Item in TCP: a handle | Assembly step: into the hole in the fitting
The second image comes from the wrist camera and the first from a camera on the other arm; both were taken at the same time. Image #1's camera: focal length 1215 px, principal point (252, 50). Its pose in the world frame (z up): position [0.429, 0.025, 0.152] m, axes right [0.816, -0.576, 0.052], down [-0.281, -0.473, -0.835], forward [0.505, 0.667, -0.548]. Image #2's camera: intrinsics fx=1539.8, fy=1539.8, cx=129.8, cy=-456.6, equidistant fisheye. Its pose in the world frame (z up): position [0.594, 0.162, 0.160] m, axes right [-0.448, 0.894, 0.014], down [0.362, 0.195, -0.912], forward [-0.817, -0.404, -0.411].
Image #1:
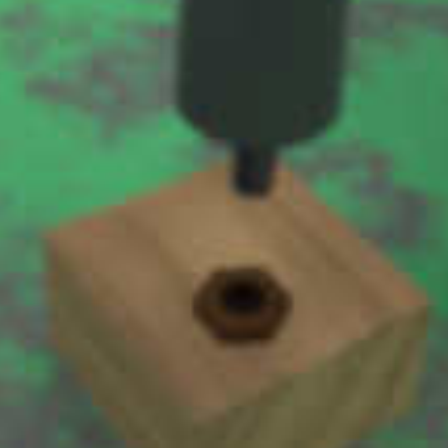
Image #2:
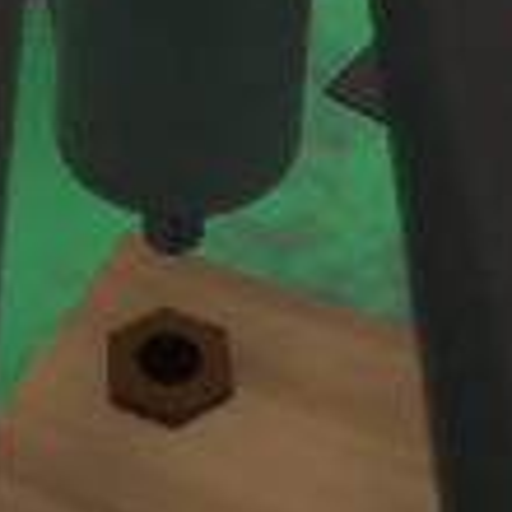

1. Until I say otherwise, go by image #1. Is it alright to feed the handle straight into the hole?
Yes. It's lined up and straight, so guide it straight in.
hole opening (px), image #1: (242, 297)
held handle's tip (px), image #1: (252, 186)
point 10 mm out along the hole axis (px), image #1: (246, 245)
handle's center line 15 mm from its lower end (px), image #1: (258, 95)
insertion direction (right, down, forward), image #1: [-0.05, 0.83, 0.55]
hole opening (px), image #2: (169, 359)
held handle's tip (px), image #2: (172, 233)
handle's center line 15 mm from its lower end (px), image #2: (178, 124)
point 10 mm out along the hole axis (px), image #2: (172, 301)
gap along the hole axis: 20.7 mm
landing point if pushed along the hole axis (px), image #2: (166, 358)
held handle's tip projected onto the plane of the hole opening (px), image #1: (244, 298)
